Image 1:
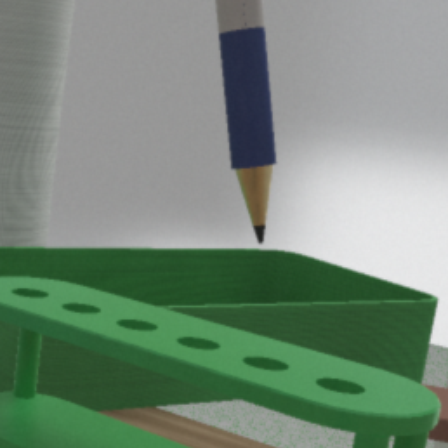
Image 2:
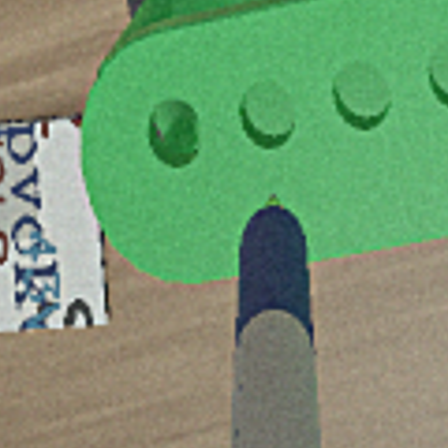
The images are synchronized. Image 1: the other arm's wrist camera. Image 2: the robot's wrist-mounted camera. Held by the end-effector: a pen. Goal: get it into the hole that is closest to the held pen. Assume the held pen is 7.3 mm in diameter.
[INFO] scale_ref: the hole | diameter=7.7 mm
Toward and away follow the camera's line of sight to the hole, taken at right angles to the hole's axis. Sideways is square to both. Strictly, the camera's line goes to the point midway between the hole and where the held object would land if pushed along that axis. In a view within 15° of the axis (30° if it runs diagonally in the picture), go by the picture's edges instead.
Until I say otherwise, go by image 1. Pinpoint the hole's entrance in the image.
[265, 363]
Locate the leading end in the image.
[260, 243]
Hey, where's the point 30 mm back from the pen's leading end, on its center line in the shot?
[244, 59]
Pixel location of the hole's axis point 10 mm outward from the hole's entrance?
[275, 305]
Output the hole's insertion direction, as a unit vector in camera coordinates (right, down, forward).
[-0.10, 0.97, 0.24]
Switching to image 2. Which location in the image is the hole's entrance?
[267, 114]
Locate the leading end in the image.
[273, 198]
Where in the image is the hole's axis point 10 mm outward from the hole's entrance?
[252, 155]
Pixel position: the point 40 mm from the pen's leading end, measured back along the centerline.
[274, 403]
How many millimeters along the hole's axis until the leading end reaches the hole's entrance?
19 mm
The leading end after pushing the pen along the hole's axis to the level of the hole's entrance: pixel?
[299, 111]
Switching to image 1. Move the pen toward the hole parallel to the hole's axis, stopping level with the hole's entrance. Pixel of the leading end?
[243, 356]
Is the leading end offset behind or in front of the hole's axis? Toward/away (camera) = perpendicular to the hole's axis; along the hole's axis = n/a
behind
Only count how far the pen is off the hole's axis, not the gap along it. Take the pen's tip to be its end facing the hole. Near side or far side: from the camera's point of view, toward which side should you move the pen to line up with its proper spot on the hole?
Near side
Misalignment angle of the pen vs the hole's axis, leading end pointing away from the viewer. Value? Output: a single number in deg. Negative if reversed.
-1
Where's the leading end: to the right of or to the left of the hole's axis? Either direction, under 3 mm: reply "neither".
left
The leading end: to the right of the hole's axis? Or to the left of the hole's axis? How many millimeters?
left, 4 mm
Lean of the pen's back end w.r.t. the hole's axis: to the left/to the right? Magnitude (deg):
left, 14°
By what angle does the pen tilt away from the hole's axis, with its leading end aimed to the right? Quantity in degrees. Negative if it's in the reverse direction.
14
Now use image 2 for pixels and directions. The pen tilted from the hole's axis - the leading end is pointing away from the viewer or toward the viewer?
away
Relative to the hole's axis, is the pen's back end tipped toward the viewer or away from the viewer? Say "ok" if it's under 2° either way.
toward
